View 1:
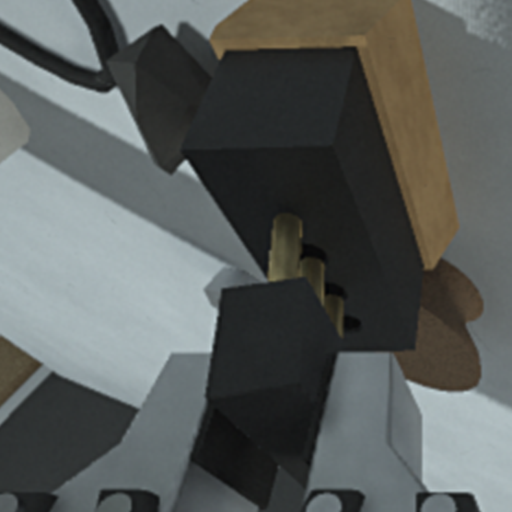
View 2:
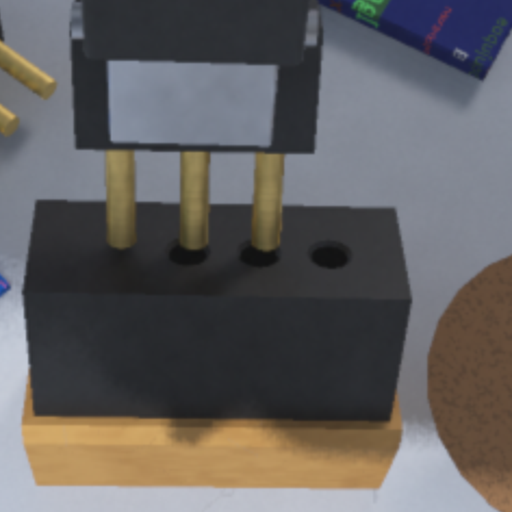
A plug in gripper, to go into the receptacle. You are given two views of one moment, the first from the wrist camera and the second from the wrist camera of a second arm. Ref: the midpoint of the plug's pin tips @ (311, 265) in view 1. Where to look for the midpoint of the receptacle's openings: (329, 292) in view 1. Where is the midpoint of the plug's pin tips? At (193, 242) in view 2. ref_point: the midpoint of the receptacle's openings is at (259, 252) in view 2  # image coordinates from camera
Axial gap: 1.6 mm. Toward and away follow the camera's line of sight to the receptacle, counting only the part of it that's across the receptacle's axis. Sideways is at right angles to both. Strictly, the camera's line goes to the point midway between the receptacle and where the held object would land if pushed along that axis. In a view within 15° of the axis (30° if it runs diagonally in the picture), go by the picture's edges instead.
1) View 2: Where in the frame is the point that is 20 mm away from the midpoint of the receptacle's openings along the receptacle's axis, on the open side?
(265, 153)

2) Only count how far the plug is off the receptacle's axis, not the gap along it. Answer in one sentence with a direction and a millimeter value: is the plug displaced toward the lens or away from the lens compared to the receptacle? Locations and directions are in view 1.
It is displaced 10.1 mm toward the lens.

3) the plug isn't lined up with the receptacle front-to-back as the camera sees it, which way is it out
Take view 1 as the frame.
forward, toward the camera

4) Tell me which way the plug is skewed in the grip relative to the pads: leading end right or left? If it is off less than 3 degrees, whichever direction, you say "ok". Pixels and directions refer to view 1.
left

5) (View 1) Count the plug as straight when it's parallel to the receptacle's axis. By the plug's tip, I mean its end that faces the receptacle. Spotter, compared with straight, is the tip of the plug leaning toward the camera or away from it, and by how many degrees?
Away from the camera, 3.9°

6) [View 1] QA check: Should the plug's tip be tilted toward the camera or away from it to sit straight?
The tip should be tilted 3.9° toward the camera.

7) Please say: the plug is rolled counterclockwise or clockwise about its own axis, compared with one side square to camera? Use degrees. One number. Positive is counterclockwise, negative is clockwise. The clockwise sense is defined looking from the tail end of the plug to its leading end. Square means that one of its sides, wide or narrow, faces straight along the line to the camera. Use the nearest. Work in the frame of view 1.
21.6

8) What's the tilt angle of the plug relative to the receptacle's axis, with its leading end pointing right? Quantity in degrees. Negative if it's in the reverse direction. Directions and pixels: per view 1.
-7.0

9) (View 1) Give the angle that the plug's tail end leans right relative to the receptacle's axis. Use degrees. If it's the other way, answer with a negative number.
7.0

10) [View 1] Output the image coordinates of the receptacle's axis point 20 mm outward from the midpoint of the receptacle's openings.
(312, 371)

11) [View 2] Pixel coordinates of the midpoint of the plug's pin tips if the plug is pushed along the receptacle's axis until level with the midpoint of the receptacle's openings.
(193, 249)

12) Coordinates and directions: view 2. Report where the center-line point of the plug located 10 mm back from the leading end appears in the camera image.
(194, 188)

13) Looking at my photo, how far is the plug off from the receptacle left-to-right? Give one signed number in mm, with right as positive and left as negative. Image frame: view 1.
-4.4 mm

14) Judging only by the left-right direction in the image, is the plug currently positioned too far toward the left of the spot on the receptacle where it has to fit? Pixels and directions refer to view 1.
Yes

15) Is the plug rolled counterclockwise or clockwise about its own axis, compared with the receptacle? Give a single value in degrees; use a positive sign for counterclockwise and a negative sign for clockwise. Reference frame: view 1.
0.0

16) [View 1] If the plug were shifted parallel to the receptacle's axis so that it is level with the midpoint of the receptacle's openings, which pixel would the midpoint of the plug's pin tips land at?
(313, 259)

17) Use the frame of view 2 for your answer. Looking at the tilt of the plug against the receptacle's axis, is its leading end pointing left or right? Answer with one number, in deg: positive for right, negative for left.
0.7

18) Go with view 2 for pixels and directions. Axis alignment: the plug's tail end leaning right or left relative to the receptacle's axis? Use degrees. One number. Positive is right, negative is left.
-0.7

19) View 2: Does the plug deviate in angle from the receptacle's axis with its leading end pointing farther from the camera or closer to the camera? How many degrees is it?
8.0 degrees closer

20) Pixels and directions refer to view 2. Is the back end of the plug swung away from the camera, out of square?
Yes
